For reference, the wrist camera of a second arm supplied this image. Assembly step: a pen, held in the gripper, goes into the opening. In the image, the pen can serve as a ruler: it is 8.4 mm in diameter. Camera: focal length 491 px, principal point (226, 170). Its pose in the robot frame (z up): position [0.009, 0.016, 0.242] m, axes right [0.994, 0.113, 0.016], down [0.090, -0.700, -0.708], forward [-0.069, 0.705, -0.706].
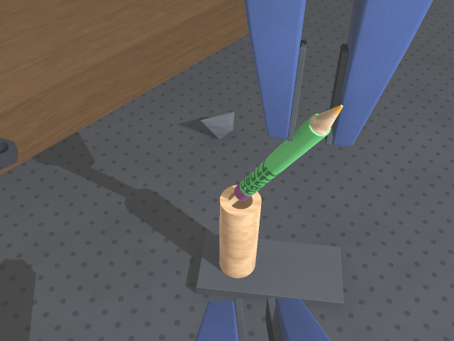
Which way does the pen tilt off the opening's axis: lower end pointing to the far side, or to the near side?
far side

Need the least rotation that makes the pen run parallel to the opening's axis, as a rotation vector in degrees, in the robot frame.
[-22, -20, 0]

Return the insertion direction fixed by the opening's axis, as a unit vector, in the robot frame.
[0.00, 0.00, -1.00]

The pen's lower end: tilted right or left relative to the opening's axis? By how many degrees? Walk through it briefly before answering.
Lower end at (241, 192)
50 mm back along its center line: (282, 157)
If it were straight, that would be at (245, 111)
The difference has a component of 38.4 px right
At about 2.47 px/mm, that's 38.4 / 2.47 = 15.5 mm
Its upper end leans asin(15.5 / 50) = 18° that way, so its lower end points left
Answer: 18 degrees left
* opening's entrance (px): (240, 199)
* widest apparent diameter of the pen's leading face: 13 px
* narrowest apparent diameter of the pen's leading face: 12 px
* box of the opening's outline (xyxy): [228, 191, 252, 209]
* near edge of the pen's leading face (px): (240, 198)
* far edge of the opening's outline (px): (241, 191)
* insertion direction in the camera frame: [-0.02, 0.71, 0.71]
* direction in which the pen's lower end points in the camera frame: [-0.30, 0.32, 0.90]
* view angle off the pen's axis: 26 degrees
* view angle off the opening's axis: 42 degrees
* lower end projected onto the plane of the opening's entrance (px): (241, 199)
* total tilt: 30 degrees
